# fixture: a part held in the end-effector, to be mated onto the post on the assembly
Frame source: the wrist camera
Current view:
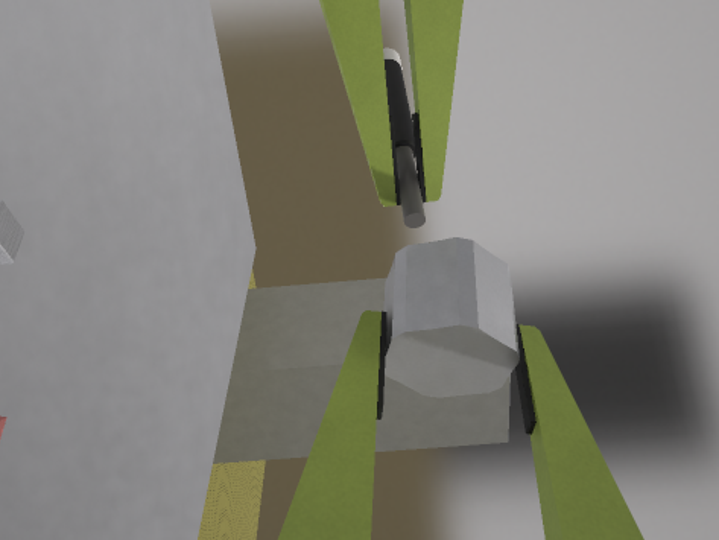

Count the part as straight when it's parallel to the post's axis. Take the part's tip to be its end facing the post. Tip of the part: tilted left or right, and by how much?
Right by 8°
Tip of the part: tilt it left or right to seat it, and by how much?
Left by 8°
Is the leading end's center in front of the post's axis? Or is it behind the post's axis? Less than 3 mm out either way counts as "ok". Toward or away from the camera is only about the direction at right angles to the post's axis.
in front
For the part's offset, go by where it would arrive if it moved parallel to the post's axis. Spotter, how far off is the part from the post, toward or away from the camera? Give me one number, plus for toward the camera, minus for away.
+5.8 mm
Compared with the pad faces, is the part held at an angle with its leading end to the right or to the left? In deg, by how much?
0 degrees
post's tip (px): (414, 220)
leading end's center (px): (446, 277)
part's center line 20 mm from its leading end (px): (448, 349)
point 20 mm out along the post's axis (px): (425, 278)
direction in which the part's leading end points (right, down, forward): [0.08, -0.69, 0.72]
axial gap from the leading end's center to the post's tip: 25.1 mm
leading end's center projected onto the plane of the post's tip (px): (431, 202)
